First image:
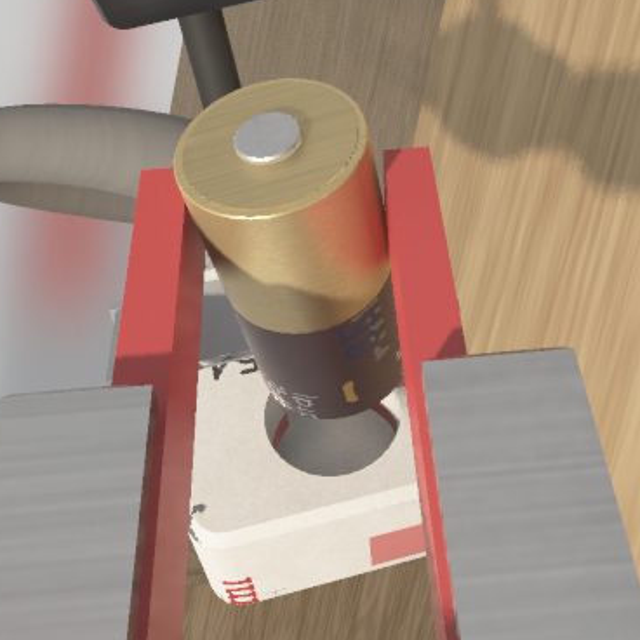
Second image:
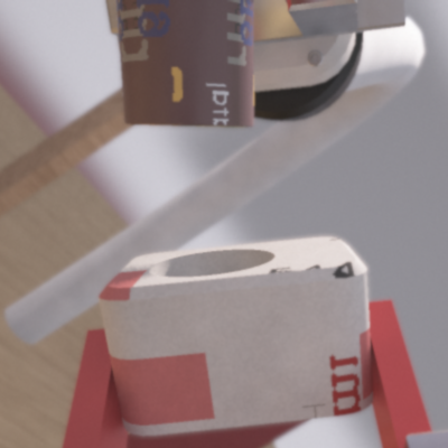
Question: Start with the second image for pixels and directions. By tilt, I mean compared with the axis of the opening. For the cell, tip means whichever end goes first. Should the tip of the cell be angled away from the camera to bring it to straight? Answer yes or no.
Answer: no
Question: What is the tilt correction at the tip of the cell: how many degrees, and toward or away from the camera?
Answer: 2° toward the camera
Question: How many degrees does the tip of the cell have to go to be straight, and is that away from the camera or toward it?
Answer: 2°, toward the camera
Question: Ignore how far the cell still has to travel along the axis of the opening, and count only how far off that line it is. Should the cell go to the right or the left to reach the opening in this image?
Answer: The right
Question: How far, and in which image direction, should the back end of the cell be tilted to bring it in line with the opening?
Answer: 6° to the left
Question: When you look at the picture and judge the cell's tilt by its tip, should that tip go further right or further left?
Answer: The tip should go further right.
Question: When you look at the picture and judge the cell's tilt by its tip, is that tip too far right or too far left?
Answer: The tip is too far left.
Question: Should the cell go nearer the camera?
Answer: Yes
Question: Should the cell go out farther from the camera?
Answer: No
